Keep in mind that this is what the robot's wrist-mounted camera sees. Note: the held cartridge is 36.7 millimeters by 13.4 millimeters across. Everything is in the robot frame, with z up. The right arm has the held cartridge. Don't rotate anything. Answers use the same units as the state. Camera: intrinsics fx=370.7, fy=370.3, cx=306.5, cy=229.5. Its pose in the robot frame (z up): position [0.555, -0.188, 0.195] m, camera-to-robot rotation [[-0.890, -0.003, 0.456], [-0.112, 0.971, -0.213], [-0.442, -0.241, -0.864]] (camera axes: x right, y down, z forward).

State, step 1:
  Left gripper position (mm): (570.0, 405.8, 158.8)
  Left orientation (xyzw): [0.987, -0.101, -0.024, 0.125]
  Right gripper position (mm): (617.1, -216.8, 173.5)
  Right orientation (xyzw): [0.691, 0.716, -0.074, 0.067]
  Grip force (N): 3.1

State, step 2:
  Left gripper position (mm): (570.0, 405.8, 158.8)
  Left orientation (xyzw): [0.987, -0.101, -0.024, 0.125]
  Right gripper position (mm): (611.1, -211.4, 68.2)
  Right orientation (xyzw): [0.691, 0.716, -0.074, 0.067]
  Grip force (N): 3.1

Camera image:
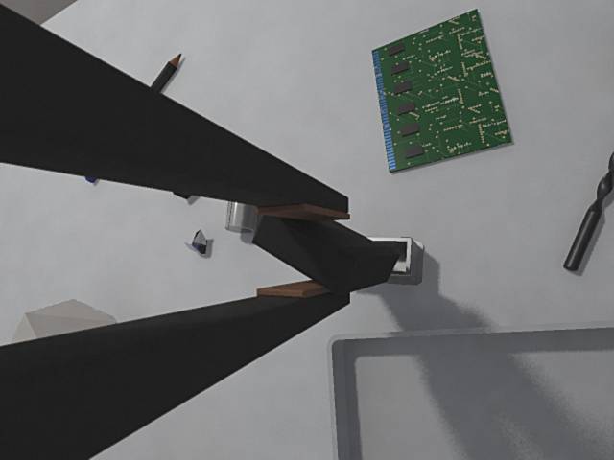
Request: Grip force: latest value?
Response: 3.1 N

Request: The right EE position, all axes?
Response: (611.1, -211.4, 68.2)

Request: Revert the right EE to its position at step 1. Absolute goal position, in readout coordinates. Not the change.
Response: (617.1, -216.8, 173.5)

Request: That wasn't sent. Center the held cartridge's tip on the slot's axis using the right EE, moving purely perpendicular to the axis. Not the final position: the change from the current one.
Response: (0.5, -0.1, 0.0)
